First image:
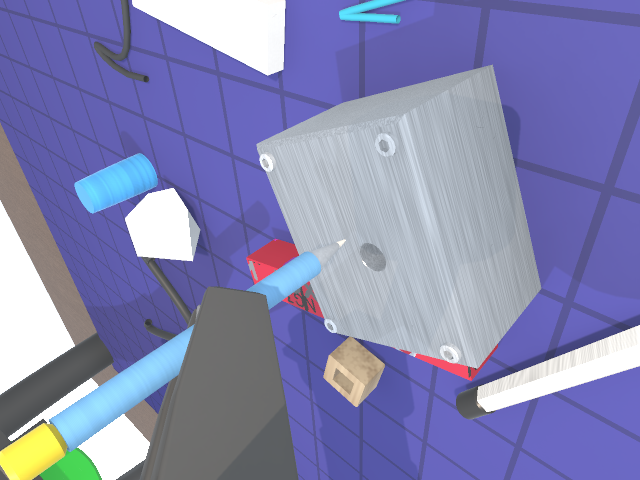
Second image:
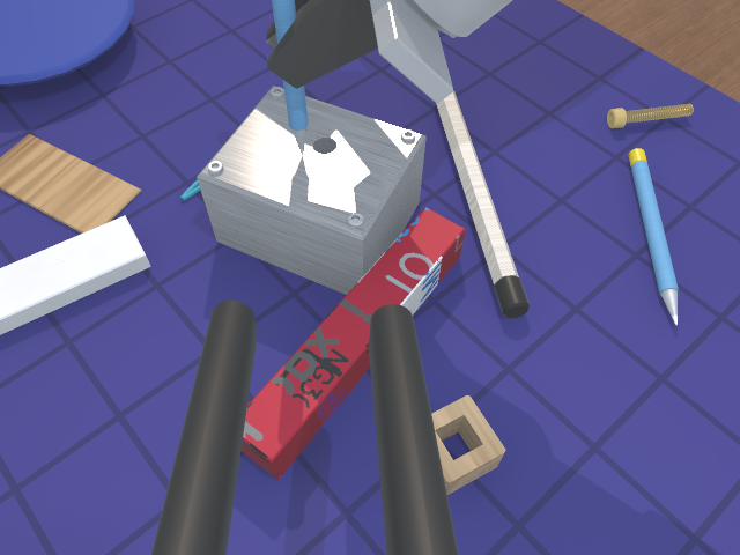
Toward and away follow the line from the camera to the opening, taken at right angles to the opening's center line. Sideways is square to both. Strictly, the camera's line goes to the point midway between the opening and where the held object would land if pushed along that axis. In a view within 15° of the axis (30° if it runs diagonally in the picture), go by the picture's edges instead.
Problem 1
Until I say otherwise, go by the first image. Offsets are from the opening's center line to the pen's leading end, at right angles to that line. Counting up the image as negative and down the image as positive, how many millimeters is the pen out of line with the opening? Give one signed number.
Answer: -8.5 mm
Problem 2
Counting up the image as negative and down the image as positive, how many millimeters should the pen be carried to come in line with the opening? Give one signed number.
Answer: +8.5 mm
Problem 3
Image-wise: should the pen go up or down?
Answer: Down
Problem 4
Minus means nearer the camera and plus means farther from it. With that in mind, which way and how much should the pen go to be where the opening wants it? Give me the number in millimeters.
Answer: -4.8 mm
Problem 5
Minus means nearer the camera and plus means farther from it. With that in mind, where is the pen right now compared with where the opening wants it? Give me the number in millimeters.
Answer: +4.8 mm
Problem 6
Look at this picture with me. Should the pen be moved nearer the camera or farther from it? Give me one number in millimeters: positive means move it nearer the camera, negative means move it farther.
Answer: +4.8 mm
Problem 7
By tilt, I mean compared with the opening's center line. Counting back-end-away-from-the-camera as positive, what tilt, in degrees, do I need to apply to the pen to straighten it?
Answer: 4 degrees
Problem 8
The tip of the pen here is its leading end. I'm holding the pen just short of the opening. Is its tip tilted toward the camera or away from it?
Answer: Away from the camera.
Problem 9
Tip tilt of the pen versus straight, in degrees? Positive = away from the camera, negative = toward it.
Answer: +4°
